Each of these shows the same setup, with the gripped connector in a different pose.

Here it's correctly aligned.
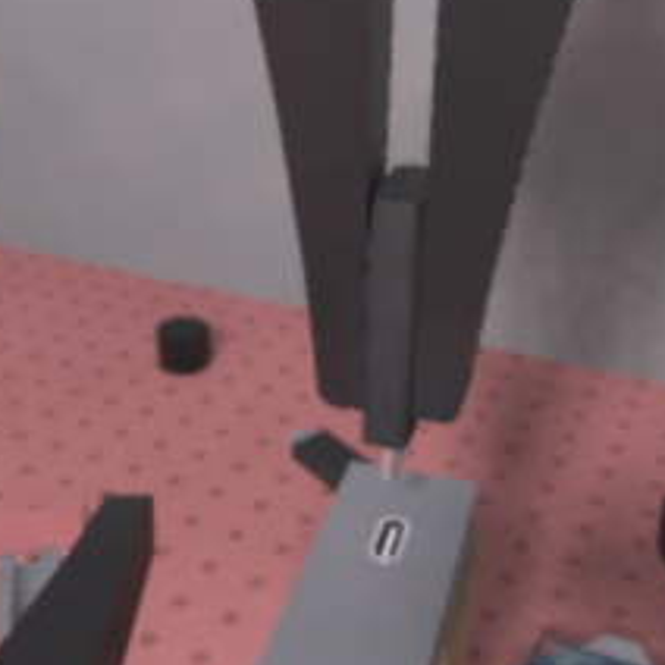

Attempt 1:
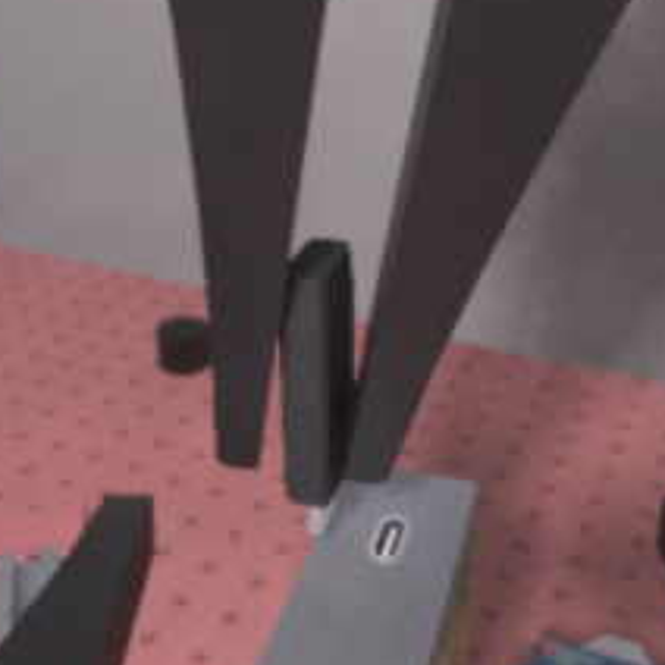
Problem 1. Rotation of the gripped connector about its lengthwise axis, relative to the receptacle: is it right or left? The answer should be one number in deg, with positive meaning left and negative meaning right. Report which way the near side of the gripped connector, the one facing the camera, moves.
1

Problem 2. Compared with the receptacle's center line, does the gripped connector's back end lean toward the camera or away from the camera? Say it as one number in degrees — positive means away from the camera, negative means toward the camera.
1

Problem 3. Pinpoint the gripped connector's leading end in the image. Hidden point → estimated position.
[321, 518]

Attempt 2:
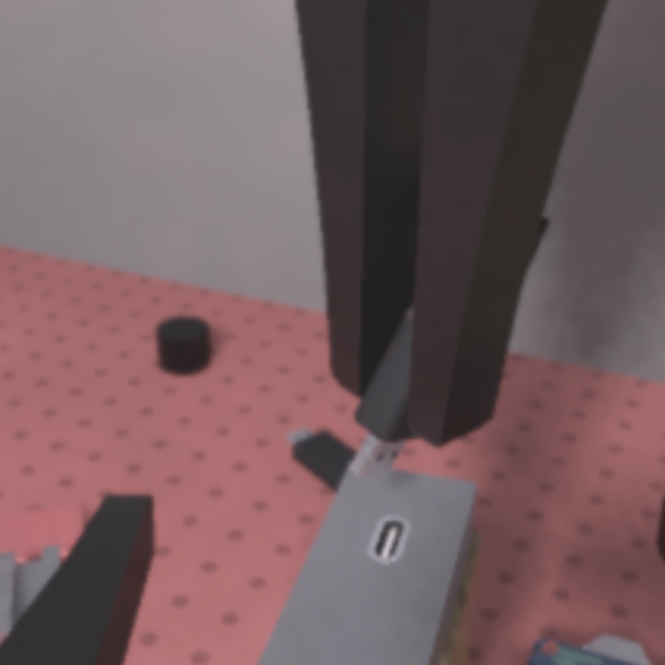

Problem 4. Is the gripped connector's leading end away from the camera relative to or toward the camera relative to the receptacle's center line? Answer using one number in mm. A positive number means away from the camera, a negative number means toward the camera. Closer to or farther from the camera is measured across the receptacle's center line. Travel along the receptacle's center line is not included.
-1.9

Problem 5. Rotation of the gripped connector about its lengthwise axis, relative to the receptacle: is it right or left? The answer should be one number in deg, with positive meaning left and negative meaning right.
25

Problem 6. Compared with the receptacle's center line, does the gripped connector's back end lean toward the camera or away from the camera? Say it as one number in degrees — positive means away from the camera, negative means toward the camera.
13

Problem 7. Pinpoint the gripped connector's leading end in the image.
[369, 471]

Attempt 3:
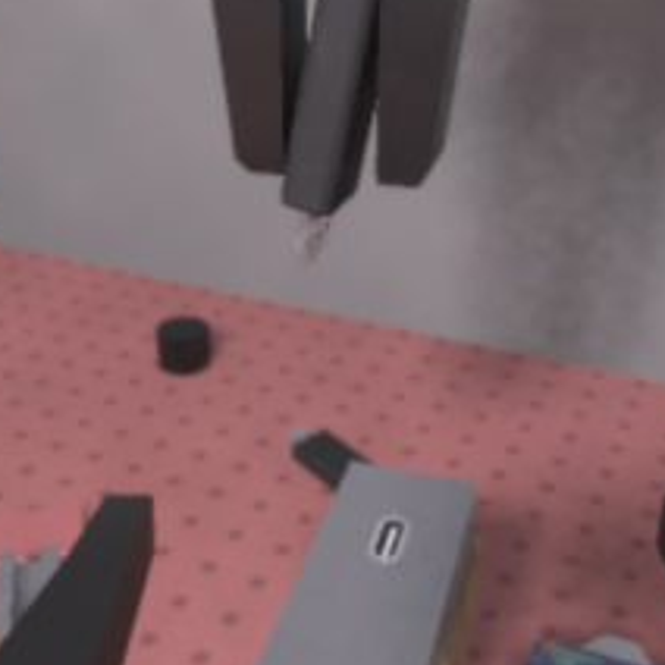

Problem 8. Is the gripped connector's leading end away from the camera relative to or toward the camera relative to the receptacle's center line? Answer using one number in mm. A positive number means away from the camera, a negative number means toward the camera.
1.2

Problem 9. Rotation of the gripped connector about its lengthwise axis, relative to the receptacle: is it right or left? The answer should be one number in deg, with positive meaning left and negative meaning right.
0

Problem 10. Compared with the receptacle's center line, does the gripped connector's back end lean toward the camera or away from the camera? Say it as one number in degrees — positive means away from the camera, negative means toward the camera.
4

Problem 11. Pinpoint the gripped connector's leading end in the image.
[308, 254]

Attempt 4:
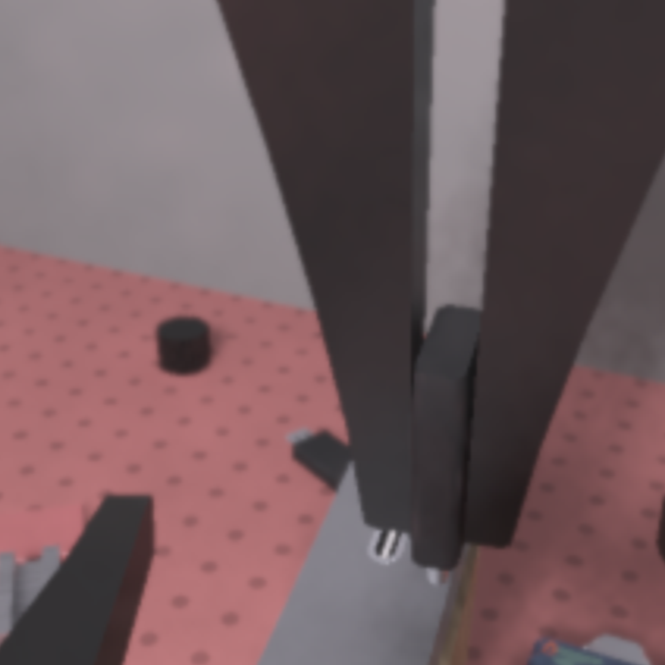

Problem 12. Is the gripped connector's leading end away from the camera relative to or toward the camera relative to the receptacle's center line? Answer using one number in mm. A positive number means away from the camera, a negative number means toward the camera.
-5.1

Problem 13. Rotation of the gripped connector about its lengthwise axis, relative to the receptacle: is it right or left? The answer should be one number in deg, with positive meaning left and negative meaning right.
1

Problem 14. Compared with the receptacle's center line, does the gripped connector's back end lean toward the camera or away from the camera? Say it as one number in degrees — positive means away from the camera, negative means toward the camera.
-11

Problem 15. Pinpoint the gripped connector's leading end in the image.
[442, 562]

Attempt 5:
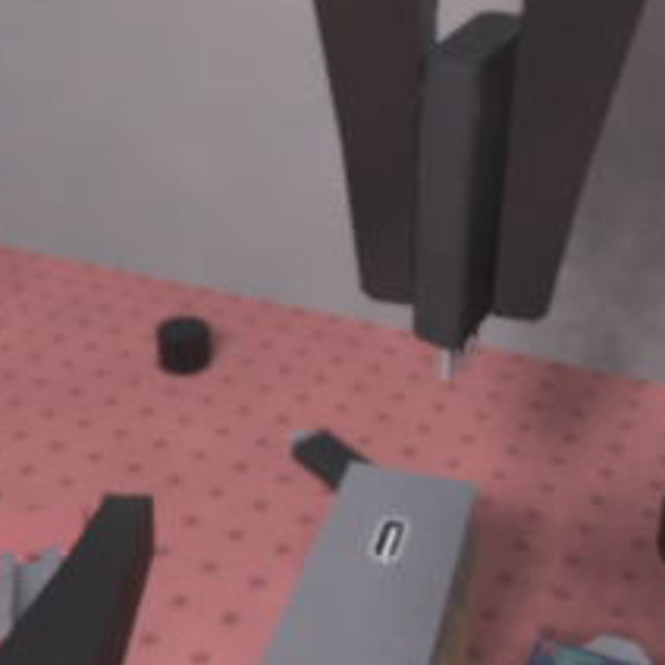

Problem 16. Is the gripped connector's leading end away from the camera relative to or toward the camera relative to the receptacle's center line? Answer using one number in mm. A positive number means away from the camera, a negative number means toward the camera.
-3.6

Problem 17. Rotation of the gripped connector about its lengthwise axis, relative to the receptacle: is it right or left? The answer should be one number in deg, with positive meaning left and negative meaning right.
17

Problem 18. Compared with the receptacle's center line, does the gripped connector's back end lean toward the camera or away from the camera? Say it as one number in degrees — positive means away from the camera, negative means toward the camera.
-10

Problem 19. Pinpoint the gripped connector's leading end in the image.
[457, 360]

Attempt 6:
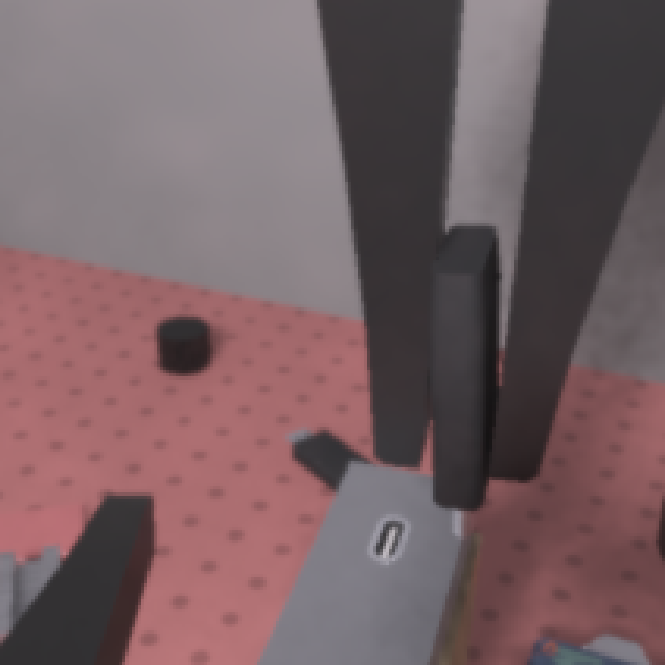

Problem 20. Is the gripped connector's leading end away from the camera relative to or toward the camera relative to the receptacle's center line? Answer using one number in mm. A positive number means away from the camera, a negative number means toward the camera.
-4.7

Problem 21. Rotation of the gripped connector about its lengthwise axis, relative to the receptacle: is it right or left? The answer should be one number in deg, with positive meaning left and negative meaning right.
1

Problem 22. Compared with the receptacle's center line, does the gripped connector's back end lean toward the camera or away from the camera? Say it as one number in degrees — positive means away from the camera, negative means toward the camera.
-3

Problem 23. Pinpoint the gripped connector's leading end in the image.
[466, 517]
